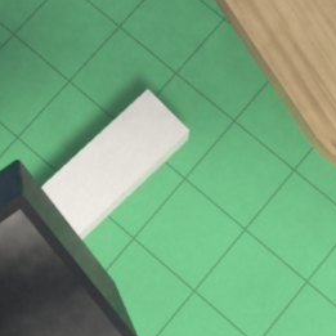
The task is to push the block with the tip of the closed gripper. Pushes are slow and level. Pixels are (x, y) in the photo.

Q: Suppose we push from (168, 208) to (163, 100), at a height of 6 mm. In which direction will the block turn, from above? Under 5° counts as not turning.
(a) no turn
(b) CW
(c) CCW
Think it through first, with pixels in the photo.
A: In the photo, it goes mostly up.
The center of mass is at (110, 169).
The push's line passes right of the center of mass.
Pushing up, right of the center of mass, turns it counterclockwise.
Answer: c
